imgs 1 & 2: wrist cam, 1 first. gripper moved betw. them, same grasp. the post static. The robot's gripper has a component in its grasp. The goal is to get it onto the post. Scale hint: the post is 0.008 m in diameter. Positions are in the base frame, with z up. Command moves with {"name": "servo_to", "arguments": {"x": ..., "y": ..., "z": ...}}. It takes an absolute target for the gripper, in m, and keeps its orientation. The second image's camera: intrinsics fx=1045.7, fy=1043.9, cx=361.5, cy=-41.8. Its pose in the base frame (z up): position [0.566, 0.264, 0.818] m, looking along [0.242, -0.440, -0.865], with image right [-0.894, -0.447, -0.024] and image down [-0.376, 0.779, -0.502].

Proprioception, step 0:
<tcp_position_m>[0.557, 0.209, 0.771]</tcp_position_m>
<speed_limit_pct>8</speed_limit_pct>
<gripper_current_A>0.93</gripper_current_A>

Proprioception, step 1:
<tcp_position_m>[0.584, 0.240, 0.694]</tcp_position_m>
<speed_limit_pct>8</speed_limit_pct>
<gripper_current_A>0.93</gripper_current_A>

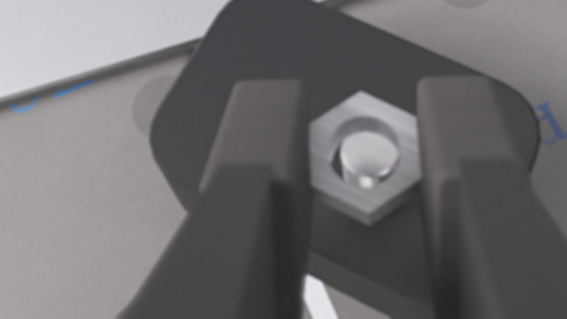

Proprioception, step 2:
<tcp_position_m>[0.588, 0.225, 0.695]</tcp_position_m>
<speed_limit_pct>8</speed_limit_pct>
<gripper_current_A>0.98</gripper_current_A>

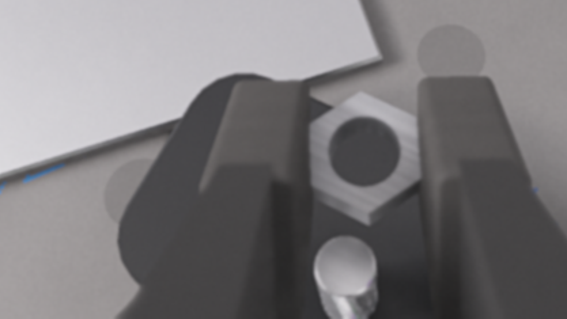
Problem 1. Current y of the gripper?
0.225 m

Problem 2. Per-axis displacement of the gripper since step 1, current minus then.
[0.004, -0.015, 0.001]
